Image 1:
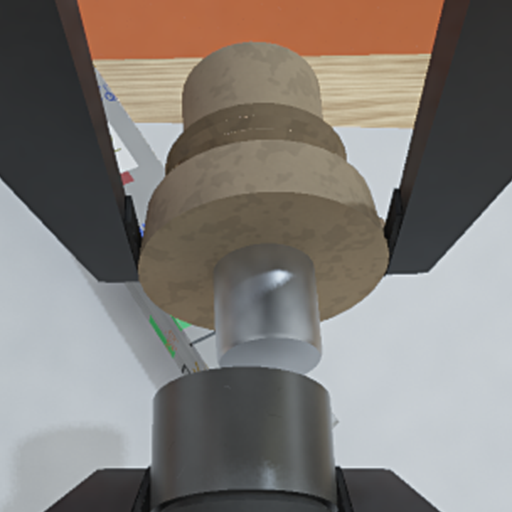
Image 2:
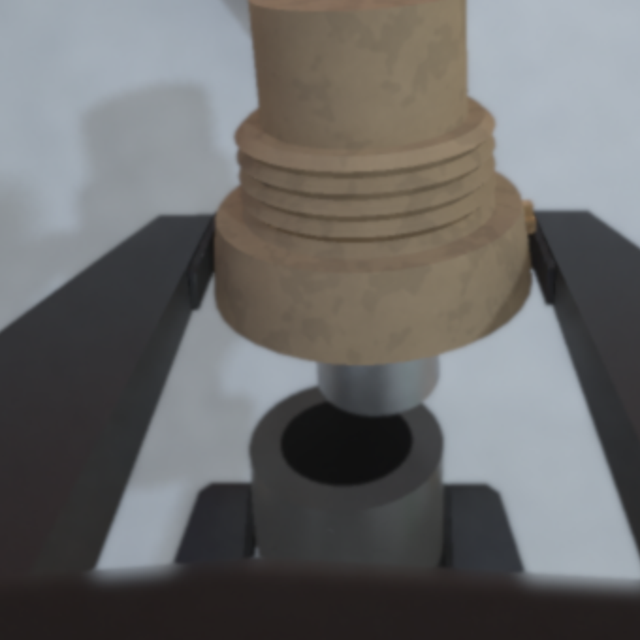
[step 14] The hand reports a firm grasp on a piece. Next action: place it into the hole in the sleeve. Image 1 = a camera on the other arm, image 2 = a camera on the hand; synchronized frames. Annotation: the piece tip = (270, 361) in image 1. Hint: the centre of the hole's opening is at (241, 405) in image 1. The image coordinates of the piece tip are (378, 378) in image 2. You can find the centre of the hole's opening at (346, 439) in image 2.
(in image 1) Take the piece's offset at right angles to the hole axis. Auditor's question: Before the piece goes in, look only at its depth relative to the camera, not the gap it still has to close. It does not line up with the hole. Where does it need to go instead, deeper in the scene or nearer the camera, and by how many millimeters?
Nearer the camera, 2.2 mm
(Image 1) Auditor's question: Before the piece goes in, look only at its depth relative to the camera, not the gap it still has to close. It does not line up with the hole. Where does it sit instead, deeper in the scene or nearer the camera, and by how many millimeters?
Deeper in the scene, 2.2 mm
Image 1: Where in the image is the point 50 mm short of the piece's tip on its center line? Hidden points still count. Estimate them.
(251, 108)
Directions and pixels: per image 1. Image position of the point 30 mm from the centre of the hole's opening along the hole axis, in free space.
(238, 234)
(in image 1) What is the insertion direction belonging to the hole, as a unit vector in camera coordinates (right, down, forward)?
[0.03, 0.94, -0.34]
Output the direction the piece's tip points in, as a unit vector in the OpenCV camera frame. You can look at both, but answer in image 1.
[0.06, 0.94, -0.34]
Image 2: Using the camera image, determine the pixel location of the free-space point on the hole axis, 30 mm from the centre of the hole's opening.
(339, 238)
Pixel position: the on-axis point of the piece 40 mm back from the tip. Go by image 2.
(362, 92)
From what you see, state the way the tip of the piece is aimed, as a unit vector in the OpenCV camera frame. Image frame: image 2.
[0.05, 0.94, 0.34]
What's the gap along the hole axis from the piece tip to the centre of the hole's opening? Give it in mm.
8.1 mm
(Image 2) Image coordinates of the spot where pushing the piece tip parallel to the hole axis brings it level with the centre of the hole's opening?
(379, 428)
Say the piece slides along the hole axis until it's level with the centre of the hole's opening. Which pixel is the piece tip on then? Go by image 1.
(271, 409)
